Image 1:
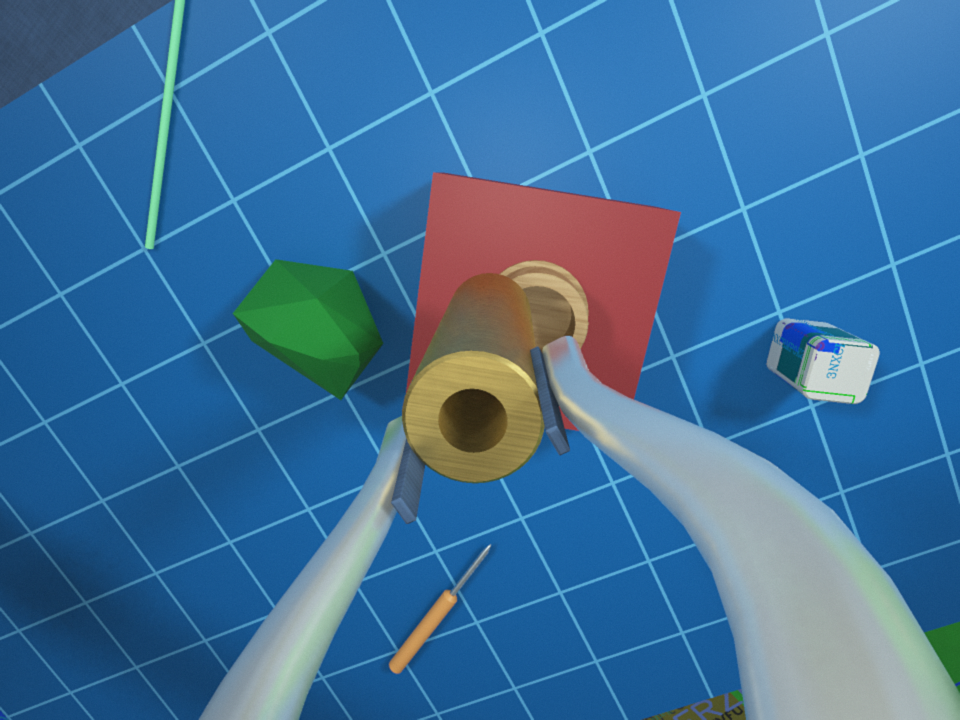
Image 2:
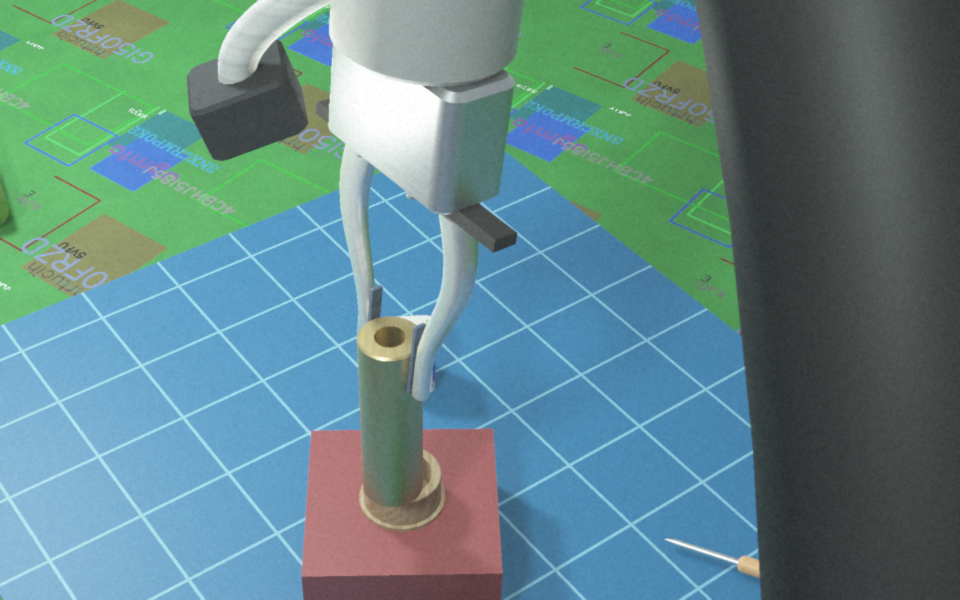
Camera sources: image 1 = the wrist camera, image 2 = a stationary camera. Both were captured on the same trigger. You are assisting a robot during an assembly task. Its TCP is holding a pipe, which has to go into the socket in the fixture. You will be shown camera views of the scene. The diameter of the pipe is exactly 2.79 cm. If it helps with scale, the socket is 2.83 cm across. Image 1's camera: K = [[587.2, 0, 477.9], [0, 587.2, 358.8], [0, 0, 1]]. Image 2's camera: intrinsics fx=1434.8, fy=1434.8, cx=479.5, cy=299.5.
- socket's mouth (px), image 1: (536, 324)
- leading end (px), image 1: (489, 313)
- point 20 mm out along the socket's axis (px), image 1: (538, 339)
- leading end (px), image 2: (393, 484)
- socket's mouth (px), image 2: (402, 473)
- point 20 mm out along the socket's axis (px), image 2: (401, 444)
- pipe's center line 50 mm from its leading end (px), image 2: (391, 407)
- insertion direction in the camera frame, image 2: [-0.03, 0.75, 0.66]
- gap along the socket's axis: 11.7 mm
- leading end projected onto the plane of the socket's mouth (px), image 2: (393, 500)
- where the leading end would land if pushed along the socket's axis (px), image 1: (490, 306)
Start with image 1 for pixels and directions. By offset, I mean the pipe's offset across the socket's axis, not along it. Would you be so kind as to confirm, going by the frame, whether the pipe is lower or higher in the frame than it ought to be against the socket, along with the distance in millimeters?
Higher, 6.6 mm
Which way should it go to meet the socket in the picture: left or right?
Right
